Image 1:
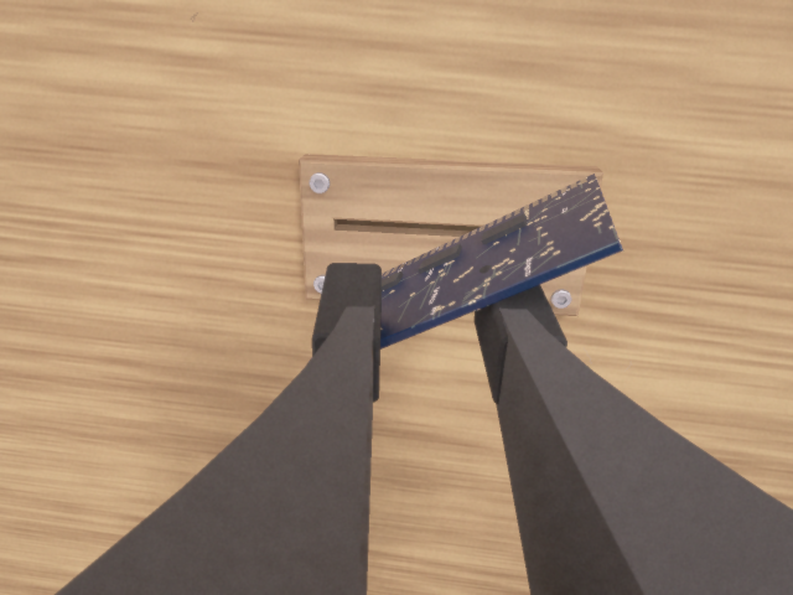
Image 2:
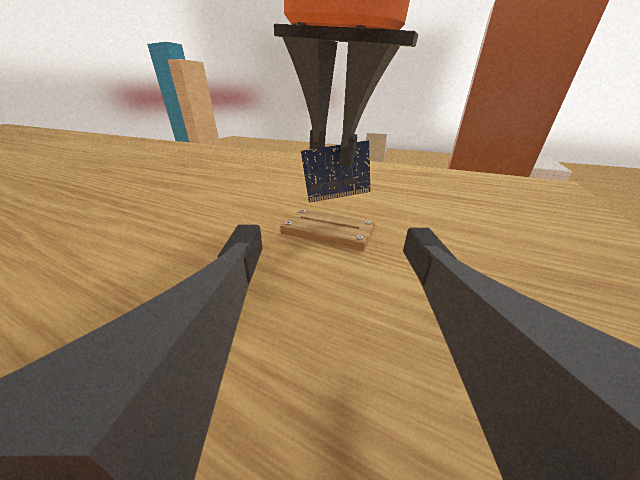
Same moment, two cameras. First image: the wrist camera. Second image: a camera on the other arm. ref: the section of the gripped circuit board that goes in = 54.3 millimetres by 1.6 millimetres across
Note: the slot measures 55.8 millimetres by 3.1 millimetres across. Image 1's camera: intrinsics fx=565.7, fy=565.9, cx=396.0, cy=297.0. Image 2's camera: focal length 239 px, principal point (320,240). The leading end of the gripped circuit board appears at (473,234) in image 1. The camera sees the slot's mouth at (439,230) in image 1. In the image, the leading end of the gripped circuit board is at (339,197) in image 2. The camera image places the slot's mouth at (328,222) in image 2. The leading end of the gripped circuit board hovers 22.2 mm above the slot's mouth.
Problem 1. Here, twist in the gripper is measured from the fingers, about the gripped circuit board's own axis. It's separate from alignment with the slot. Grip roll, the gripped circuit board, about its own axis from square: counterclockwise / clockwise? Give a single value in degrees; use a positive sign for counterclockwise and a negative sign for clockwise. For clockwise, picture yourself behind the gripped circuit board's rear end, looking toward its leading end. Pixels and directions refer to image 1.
32
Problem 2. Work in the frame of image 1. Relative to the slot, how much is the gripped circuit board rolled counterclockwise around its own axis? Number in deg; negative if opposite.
32
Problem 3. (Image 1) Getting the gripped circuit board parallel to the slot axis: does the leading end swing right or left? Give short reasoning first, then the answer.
Leading end at (473,234)
30 mm back along its center line: (453,288)
If it were straight, that would be at (477,290)
The difference has a component of 24.2 px left
At about 5.95 px/mm, that's 24.2 / 5.95 = 4.1 mm
Its rear end leans asin(4.1 / 30) = 8° that way, so its leading end points right
Answer: left
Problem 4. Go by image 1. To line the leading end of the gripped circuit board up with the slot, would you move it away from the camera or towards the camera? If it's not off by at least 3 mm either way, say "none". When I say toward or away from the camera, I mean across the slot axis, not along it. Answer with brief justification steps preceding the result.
Image 1: leading end at (473,234), slot at (439,230)
Image 2: leading end at (339,197), slot at (328,222)
Let g be the gap along the axis, d the offset away from image 1's camera, and s the offset to the right in image 1
s ≈ 7.9 mm
In image 1 it looks 0.1 mm out along the axis: 0.31 g + 0.95 d - 0.08 s = 0.1
In image 2 it looks 21.5 mm out along the axis: 0.89 g - 0.43 d - 0.14 s = 21.5
Solving: g = 22.3 mm, d = -6.5 mm
Answer: away
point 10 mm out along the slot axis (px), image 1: (438,243)
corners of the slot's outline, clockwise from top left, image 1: (333,219), (550,230), (548,242), (333,230)
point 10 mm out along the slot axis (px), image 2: (328,211)
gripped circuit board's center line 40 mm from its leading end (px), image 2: (335,148)
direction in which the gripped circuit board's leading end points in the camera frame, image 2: [0.13, 0.87, 0.47]
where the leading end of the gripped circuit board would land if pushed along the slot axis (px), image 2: (338,220)
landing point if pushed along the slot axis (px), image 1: (471,206)
